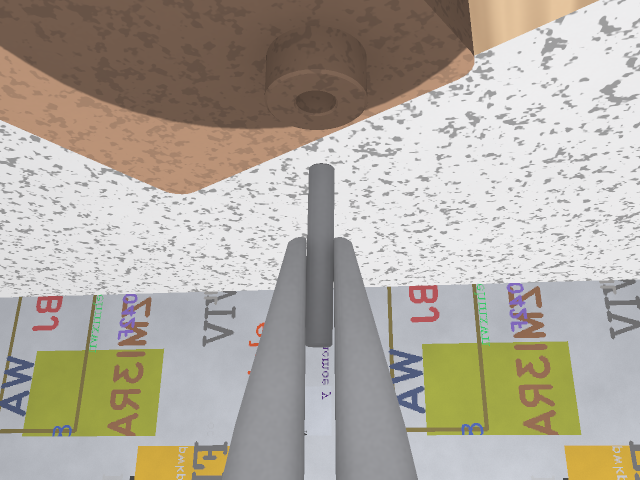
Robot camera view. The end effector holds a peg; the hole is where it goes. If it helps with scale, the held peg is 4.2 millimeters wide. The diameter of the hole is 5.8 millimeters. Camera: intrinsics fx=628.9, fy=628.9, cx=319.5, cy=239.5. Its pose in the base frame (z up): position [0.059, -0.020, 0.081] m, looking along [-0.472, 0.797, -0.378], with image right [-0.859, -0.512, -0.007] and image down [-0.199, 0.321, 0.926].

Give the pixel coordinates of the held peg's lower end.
(321, 167)

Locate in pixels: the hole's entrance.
(315, 103)

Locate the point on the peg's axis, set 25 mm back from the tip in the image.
(318, 321)

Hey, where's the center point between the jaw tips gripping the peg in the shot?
(319, 243)

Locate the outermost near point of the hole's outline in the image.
(315, 91)

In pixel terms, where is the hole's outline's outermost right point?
(336, 103)

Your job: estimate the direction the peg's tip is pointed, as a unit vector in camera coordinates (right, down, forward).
[0.02, -0.96, 0.27]

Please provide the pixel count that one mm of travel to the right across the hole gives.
6.9

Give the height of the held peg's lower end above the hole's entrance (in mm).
3.4 mm

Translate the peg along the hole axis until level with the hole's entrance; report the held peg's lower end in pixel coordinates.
(321, 149)

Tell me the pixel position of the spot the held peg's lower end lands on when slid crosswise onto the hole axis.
(315, 123)

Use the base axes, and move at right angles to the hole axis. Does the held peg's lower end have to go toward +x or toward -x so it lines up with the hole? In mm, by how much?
+x, 7.4 mm

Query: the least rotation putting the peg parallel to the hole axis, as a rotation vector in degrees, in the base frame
[6, 3, 0]

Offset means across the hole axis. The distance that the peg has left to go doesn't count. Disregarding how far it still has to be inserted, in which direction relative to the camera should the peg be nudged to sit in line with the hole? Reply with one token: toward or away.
toward

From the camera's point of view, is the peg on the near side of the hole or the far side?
The far side.

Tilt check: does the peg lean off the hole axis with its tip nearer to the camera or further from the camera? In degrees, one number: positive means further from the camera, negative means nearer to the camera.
-7

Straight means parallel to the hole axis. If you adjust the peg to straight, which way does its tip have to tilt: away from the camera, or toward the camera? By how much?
Away from the camera, 7 degrees

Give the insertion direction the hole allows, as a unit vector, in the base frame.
[0.00, 0.00, -1.00]

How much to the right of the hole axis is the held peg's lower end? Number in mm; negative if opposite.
1.0

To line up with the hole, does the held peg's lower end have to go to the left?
yes

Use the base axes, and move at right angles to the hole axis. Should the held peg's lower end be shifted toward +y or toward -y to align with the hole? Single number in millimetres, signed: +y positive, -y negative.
-10.6

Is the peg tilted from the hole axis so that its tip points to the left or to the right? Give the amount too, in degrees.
right, 1 degree

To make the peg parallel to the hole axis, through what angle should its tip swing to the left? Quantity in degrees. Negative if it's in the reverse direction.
1
